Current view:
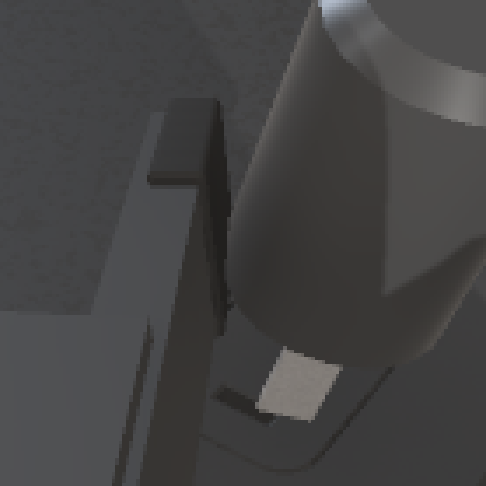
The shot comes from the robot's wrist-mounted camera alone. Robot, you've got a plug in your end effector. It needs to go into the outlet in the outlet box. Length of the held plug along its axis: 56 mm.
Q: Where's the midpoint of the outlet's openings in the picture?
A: (276, 372)
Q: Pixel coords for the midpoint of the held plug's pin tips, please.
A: (287, 369)
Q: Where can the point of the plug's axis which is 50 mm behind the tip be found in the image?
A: (439, 55)
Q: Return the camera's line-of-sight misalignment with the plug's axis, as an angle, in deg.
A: 39 deg
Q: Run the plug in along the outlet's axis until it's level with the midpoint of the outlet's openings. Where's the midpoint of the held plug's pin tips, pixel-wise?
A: (286, 378)
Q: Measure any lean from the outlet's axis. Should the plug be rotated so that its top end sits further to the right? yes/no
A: no
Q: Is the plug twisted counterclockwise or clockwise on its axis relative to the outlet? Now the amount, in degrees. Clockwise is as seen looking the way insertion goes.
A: Counterclockwise, 29 deg
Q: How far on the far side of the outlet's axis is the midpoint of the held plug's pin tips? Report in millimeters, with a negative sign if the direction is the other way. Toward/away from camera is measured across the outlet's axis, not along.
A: -0.7
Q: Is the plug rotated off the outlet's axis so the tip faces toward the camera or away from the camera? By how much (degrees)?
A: Away, 7 deg
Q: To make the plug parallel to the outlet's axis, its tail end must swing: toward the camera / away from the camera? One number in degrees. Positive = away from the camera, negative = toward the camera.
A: 7
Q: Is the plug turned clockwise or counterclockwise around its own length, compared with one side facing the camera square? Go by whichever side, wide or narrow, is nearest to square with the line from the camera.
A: Counterclockwise
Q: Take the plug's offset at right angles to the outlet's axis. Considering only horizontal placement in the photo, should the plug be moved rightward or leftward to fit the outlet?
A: It should be moved leftward.
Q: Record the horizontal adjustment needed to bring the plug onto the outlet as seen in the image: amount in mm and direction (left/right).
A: 1.2 mm left
